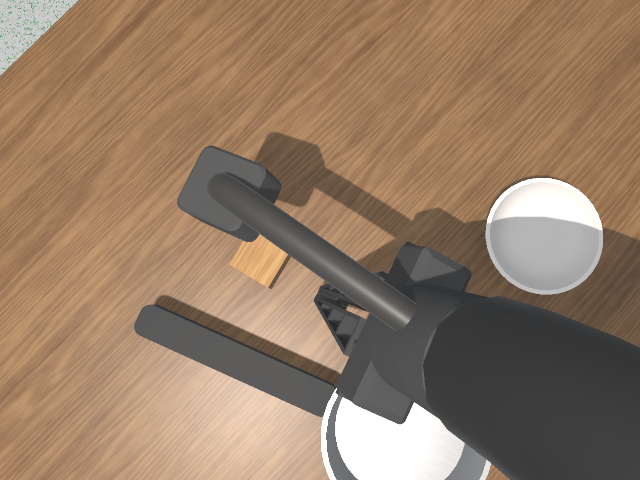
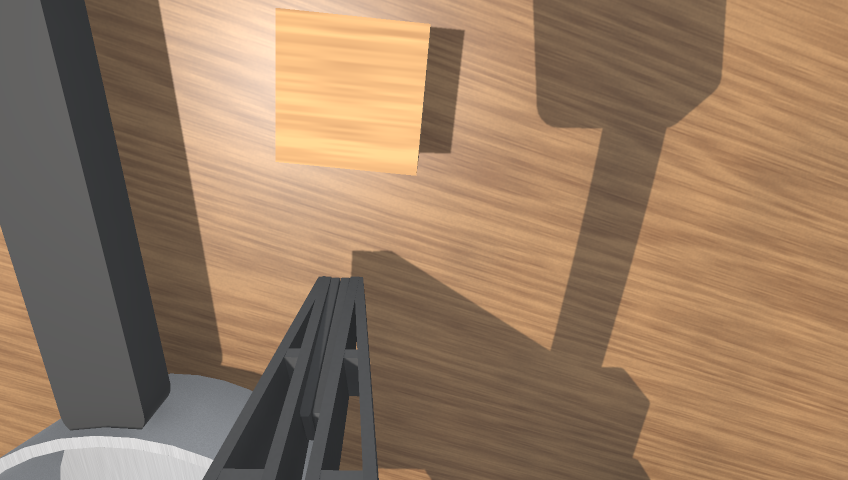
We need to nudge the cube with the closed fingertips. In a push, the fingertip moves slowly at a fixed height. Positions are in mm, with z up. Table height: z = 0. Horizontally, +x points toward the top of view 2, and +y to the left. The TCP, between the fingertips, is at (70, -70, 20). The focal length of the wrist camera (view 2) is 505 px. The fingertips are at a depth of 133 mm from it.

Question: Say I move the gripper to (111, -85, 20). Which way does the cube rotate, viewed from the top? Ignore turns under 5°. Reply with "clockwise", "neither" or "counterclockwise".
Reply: counterclockwise

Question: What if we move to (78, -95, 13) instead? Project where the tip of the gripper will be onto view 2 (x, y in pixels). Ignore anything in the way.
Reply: (437, 252)

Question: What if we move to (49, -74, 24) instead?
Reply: (357, 366)
